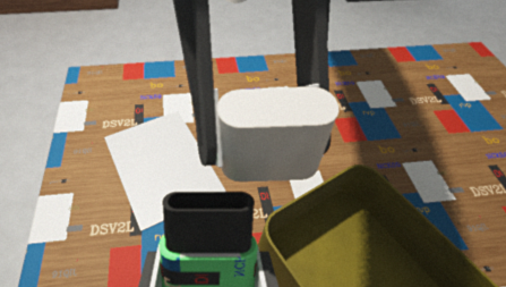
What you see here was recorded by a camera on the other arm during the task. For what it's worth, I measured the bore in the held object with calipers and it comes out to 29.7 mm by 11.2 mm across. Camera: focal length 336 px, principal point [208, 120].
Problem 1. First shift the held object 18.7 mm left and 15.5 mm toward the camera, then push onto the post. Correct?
Not yet. Tilt the held object's rear end 26° away from the camera, pivoting on its leading end. Then make that move, and guide it straight on.
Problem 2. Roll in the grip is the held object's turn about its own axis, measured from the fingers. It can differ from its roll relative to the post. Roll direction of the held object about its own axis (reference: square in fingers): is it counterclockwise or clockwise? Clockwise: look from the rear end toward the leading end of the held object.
Clockwise
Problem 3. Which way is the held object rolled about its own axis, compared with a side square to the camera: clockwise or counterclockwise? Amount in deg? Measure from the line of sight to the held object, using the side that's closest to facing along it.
Counterclockwise, 13°
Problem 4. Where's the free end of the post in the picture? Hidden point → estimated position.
[208, 200]
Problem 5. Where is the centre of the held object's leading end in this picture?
[268, 163]
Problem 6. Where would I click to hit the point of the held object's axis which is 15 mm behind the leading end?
[272, 136]
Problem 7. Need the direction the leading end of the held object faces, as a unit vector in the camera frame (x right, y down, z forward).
[0.06, 0.64, 0.76]
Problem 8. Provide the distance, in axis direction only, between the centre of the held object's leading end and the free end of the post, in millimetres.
4.9 mm
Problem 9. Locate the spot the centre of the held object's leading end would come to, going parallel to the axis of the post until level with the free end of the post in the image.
[267, 176]
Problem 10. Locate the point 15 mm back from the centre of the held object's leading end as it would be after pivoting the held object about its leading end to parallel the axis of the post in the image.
[272, 122]
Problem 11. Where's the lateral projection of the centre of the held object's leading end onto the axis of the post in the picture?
[208, 187]
